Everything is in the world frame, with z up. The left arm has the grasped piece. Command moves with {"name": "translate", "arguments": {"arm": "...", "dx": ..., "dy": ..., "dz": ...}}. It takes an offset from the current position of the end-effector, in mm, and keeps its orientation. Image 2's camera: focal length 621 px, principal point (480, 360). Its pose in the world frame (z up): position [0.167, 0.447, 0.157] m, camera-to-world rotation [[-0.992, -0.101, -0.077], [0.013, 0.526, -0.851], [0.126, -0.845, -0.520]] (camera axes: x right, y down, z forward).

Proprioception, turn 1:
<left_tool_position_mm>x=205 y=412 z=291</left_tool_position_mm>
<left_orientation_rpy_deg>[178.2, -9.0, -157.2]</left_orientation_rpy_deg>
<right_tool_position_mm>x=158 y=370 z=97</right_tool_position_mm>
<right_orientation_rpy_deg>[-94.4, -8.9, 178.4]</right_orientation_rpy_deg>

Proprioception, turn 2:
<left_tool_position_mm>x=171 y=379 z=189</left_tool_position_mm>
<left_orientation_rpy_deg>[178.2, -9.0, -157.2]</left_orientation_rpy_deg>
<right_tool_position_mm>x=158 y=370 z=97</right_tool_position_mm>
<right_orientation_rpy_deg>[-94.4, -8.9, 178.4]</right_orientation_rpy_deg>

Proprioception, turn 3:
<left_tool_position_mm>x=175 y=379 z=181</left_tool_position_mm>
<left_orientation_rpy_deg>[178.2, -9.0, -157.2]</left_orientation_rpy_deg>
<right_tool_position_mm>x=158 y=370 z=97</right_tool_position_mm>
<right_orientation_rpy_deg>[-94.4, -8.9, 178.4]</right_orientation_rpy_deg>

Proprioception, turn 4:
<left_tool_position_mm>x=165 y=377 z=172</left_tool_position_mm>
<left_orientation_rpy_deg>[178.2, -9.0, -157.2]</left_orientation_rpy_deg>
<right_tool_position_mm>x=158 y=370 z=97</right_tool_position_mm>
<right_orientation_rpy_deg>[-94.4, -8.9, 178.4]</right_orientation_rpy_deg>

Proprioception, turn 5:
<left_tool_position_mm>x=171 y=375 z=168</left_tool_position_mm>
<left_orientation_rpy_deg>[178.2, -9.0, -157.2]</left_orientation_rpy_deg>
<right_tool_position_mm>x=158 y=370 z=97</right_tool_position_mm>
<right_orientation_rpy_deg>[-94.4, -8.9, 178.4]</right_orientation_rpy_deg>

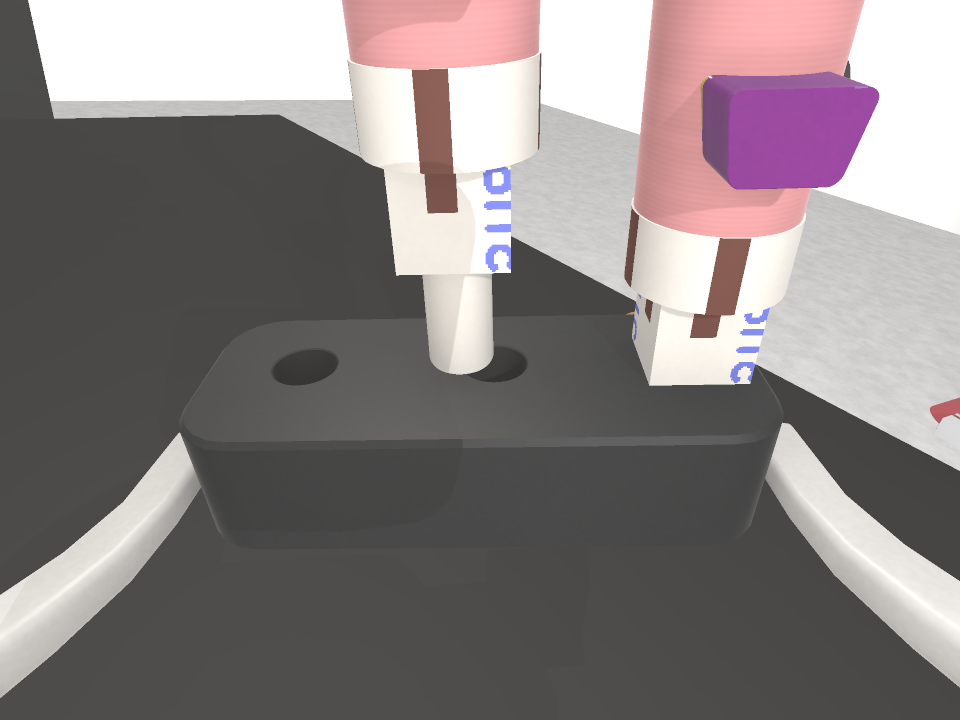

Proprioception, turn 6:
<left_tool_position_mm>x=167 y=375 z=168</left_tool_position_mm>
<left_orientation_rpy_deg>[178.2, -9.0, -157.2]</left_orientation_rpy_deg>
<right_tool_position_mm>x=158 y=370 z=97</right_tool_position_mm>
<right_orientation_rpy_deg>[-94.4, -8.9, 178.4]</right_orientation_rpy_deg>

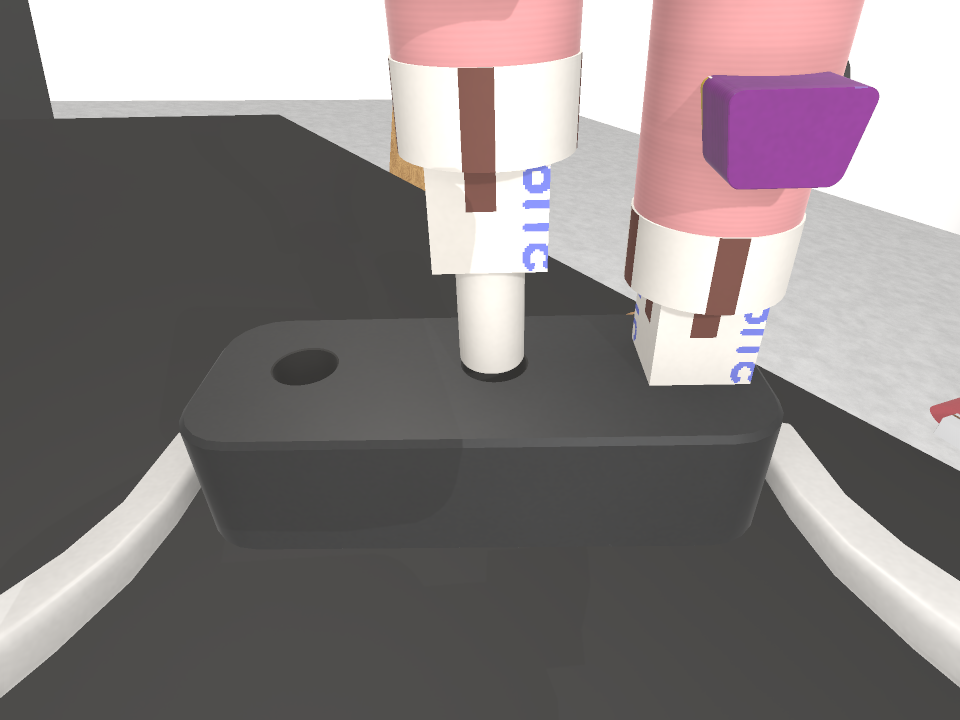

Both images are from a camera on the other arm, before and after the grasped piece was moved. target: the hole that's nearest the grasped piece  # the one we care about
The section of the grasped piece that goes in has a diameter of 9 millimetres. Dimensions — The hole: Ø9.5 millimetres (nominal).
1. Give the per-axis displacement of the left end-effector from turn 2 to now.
x=-4 y=-4 z=-21

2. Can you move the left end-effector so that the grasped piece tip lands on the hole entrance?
{"name": "translate", "arguments": {"arm": "left", "dx": -1, "dy": -2, "dz": -2}}
